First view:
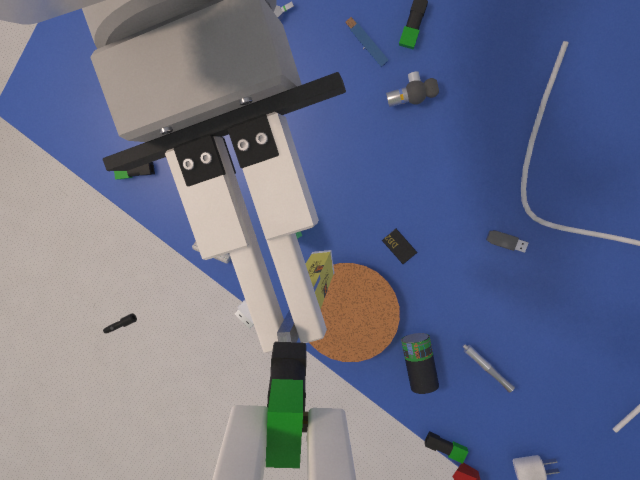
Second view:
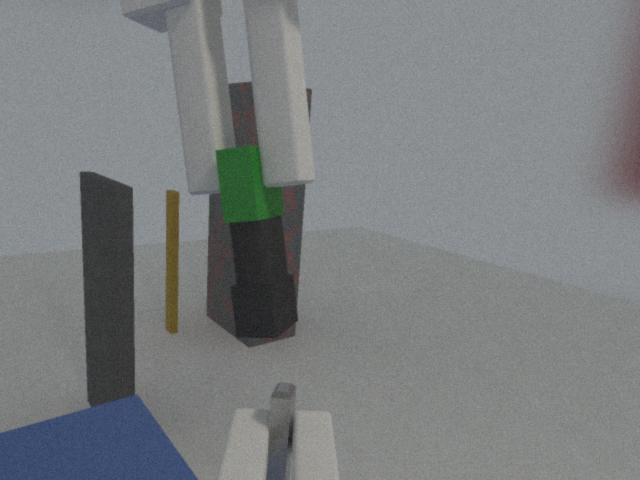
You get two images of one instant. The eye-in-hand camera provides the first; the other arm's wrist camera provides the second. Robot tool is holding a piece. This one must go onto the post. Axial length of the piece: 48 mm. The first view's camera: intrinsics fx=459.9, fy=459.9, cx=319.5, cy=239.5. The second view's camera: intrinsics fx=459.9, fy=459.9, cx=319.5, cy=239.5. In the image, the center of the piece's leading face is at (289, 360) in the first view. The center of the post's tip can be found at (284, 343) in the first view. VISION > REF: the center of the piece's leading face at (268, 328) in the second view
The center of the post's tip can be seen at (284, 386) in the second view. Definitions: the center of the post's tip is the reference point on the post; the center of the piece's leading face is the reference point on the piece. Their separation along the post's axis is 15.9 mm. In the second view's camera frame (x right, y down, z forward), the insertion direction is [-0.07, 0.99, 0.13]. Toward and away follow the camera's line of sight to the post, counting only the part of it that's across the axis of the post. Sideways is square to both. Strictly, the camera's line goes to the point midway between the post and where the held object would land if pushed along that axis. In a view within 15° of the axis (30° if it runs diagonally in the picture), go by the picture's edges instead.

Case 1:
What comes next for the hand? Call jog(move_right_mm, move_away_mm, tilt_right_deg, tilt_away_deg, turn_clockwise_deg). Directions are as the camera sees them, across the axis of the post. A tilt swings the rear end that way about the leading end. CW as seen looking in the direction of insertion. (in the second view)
jog(5.2, -1.1, 10, -2, -11)
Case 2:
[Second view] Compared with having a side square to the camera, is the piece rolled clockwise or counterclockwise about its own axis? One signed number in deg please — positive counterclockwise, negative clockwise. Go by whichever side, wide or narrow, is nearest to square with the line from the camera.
-26.9
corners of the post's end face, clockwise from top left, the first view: (279, 337), (286, 336), (288, 349), (281, 350)
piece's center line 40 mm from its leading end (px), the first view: (285, 422)
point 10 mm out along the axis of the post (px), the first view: (278, 354)
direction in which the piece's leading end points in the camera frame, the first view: [-0.04, -0.19, 0.98]
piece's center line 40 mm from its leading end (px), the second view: (251, 181)
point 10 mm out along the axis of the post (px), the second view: (286, 352)
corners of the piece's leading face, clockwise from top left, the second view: (235, 337), (260, 320), (299, 320), (277, 338)
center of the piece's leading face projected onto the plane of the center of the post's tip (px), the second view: (265, 384)
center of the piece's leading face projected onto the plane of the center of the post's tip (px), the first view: (296, 342)
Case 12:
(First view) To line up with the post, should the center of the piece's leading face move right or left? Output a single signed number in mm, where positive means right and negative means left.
-5
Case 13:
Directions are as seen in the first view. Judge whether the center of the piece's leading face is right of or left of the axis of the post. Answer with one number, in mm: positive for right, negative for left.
5
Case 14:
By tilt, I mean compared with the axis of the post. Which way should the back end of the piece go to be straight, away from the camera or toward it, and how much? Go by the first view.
Away from the camera, 5.4 degrees.
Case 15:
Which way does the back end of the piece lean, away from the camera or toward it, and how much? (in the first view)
Toward the camera, 5.4 degrees.
